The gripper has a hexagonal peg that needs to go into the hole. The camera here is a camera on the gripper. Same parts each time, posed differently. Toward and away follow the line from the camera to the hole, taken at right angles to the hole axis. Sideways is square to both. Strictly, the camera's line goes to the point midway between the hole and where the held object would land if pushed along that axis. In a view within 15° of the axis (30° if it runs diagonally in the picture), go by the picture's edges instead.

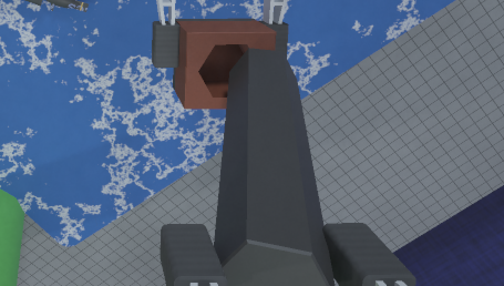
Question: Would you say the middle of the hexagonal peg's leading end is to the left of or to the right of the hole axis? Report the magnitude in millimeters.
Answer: Right, 12 mm
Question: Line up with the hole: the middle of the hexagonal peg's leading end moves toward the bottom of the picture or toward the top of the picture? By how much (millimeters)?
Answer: 0 mm
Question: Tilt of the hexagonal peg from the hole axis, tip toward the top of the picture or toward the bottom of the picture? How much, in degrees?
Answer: Up, 9 degrees
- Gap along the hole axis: 4 mm

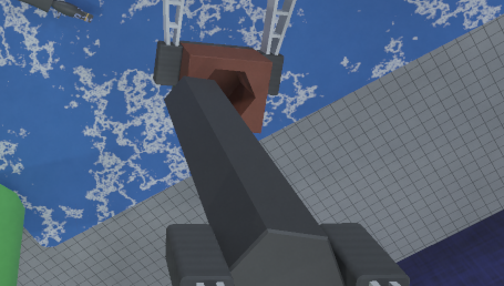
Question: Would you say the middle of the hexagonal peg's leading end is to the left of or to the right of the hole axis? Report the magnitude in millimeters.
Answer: Left, 17 mm
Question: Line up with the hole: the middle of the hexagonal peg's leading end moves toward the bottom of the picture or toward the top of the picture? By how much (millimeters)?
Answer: 0 mm
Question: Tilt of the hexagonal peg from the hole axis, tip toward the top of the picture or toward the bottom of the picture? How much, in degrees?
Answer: 0 degrees
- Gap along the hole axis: 10 mm

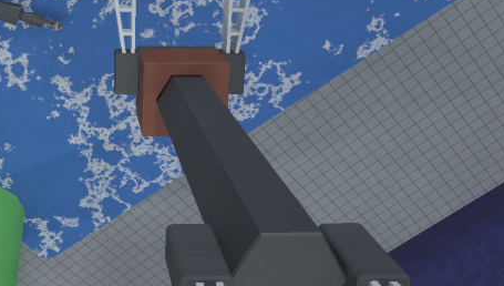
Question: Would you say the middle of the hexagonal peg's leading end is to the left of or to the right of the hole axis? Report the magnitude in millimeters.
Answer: 0 mm
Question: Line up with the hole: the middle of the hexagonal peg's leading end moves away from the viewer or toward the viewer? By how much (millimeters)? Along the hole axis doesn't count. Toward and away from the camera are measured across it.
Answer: 0 mm
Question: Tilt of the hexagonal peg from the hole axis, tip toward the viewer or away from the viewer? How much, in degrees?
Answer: 0 degrees
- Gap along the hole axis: 3 mm

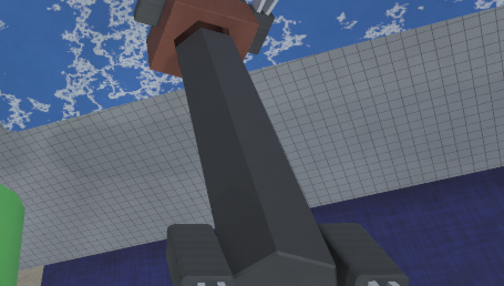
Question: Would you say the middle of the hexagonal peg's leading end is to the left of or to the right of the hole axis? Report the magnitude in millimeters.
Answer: 0 mm
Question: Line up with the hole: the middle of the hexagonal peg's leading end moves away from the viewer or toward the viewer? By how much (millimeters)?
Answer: 0 mm
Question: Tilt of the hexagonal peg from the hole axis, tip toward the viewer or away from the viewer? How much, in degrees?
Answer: 0 degrees
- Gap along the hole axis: 6 mm
